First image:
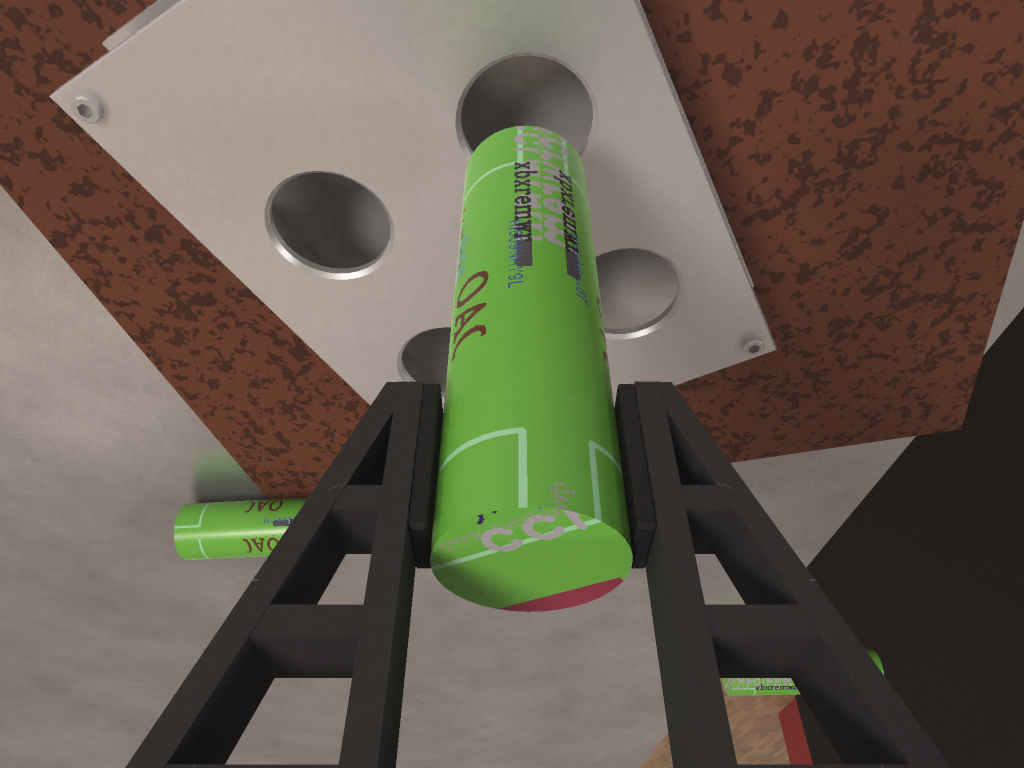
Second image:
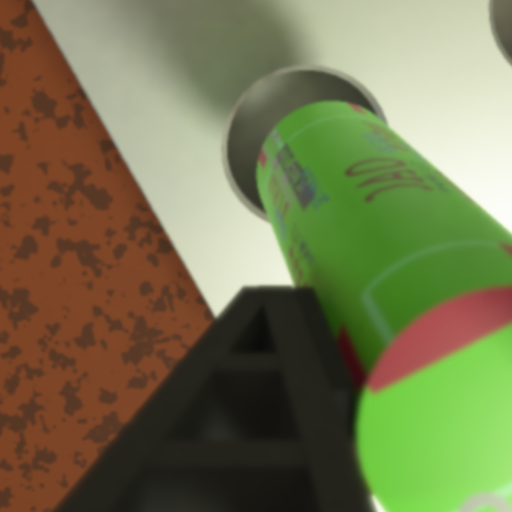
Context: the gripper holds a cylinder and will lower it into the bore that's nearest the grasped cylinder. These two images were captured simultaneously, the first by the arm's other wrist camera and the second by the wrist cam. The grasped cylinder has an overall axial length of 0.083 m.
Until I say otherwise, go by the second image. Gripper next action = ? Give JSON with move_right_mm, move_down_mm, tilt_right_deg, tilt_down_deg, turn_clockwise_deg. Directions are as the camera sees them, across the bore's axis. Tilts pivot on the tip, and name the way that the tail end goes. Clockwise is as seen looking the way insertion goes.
{"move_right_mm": -0.8, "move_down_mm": 0.8, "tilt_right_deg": 0, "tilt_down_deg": 0, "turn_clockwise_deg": 0}
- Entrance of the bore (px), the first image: [527, 125]
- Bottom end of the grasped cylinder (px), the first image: [524, 182]
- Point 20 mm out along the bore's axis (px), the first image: [528, 174]
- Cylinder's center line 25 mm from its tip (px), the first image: [526, 260]
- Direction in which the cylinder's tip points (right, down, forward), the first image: [0.00, -0.72, 0.69]
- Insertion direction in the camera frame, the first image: [0.00, -0.72, 0.69]
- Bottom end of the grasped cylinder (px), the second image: [329, 173]
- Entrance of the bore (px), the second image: [306, 148]
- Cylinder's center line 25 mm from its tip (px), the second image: [360, 217]
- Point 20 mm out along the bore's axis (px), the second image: [323, 175]
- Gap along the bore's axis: 21.5 mm
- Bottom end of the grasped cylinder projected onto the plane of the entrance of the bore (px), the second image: [310, 144]
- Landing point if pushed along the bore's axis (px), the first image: [523, 129]
